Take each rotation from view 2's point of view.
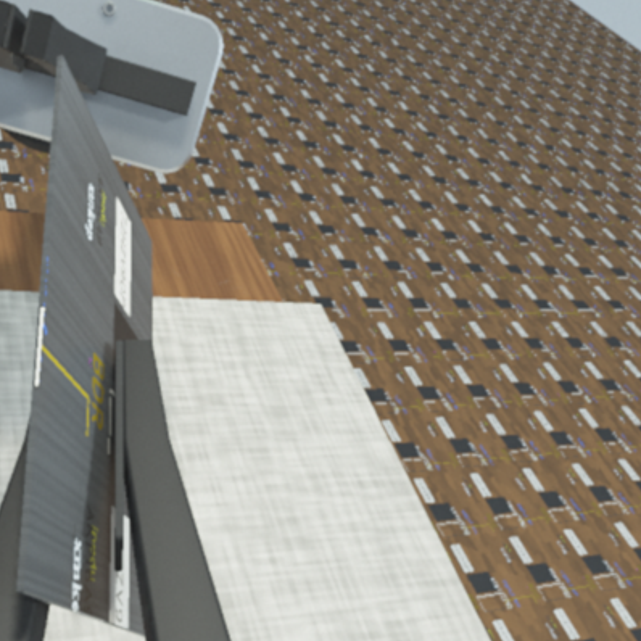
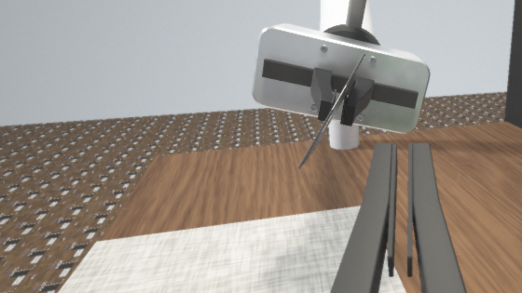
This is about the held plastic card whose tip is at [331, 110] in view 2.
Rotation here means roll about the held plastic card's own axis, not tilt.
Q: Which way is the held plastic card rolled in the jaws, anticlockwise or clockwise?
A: Clockwise

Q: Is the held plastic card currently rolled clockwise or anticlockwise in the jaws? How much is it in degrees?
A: Clockwise, 19°

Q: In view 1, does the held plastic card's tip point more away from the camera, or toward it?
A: Away
